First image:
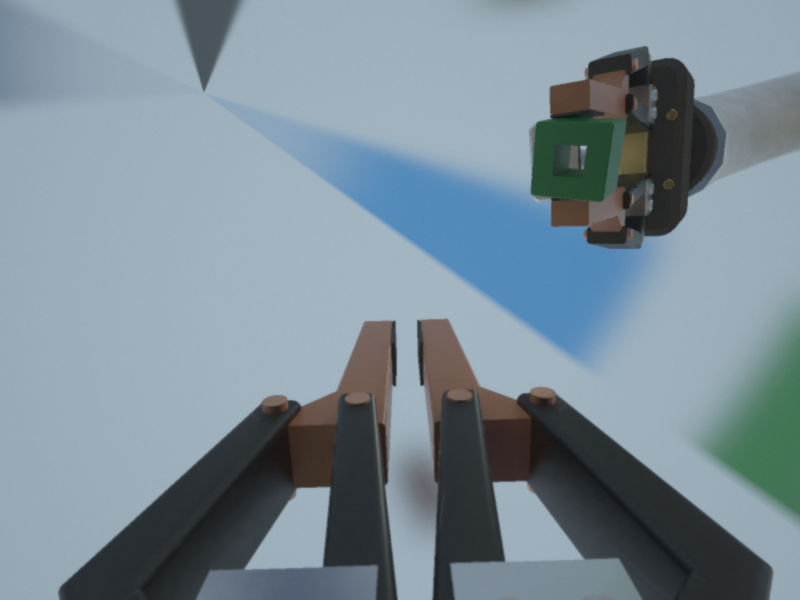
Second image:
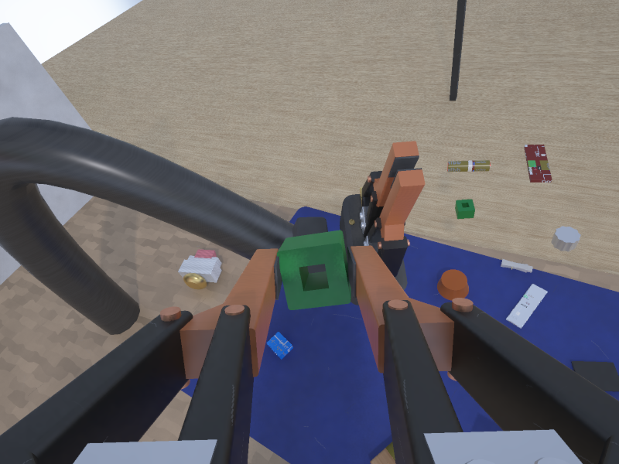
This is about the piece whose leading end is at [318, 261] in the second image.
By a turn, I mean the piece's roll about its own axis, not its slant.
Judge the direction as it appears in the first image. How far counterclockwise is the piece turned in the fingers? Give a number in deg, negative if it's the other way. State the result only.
-8

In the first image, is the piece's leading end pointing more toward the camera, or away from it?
toward
